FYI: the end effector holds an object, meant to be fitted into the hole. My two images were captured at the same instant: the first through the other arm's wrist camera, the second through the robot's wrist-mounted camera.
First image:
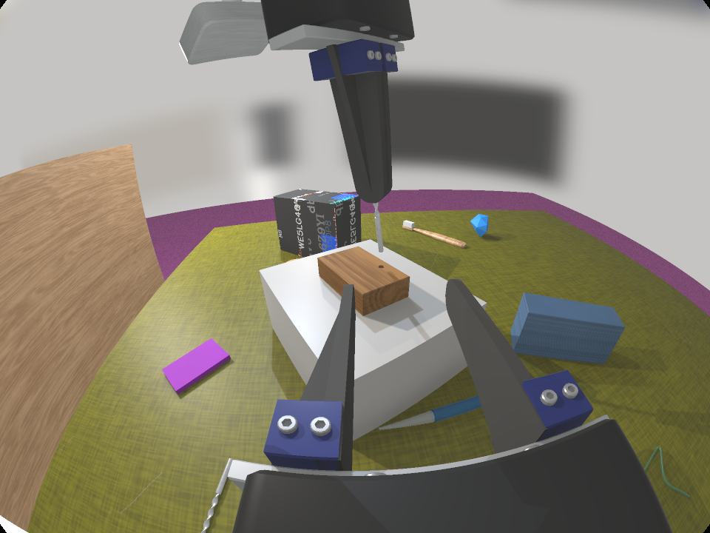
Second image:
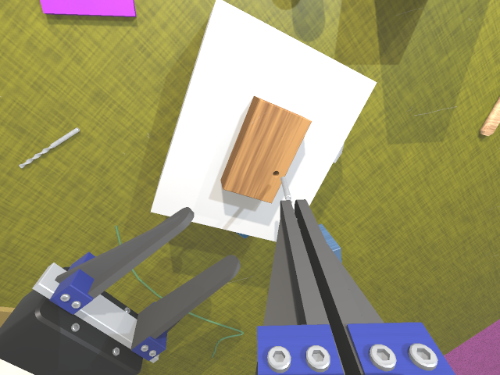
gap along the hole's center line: 11 mm
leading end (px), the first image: (381, 251)
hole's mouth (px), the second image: (276, 174)
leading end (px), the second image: (283, 178)
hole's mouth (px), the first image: (381, 266)
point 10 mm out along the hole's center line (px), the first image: (381, 254)
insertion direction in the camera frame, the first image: [0.03, 0.89, 0.46]
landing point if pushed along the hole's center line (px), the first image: (381, 265)
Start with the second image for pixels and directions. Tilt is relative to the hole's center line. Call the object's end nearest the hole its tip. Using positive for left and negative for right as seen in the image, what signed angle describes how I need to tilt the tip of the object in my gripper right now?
11.6°
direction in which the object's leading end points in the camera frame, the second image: [0.02, -0.43, 0.90]
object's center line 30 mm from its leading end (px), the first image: (376, 214)
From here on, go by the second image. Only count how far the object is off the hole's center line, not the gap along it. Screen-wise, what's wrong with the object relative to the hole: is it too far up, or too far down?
It's too far up on the screen.
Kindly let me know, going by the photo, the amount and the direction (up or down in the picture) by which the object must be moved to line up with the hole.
Down, 1 mm
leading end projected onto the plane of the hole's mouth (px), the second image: (278, 172)
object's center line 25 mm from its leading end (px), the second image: (287, 195)
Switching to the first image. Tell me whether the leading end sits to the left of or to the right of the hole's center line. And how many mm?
0 mm
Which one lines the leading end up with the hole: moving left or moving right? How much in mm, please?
0 mm
